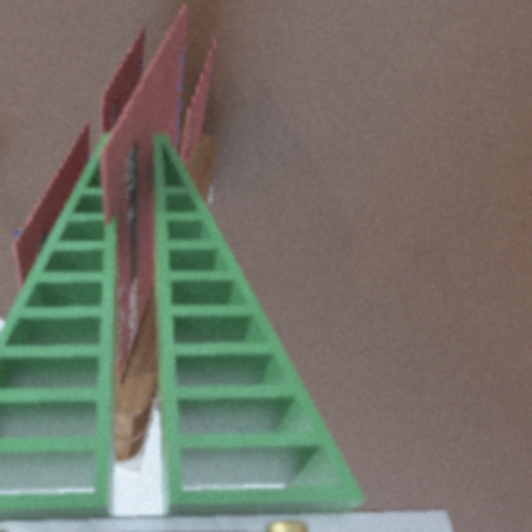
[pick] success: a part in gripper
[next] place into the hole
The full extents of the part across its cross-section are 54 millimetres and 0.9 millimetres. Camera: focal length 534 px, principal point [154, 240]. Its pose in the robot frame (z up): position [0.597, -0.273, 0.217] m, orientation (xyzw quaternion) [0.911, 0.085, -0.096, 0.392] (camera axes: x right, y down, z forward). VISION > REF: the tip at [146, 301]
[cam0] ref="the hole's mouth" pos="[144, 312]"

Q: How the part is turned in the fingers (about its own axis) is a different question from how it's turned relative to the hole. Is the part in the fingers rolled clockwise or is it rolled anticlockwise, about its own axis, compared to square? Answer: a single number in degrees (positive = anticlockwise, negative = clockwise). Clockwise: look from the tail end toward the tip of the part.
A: -19
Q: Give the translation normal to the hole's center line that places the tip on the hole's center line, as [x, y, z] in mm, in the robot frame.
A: [-0.1, 0.0, 0.1]
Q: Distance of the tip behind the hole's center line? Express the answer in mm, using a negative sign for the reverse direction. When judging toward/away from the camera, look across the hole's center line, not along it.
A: 0
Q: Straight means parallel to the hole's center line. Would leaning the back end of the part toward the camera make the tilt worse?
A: Yes
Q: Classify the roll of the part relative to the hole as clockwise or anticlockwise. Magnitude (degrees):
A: 3 degrees clockwise
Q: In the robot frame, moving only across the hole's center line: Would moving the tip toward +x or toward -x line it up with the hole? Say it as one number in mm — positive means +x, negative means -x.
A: 0
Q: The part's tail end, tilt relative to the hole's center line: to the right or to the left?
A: Left
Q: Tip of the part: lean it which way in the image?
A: Left
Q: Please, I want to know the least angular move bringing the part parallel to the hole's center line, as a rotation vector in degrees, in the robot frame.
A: [-4, 0, -2]
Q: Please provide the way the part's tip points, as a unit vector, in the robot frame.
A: [0.04, -1.00, -0.08]
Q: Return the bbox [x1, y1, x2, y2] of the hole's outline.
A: [120, 255, 164, 381]
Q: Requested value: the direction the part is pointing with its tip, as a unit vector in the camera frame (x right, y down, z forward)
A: [-0.02, 0.63, 0.78]
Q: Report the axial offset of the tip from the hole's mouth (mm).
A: 6
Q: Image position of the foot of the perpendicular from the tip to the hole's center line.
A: [145, 301]
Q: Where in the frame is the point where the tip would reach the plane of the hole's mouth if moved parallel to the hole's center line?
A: [144, 312]
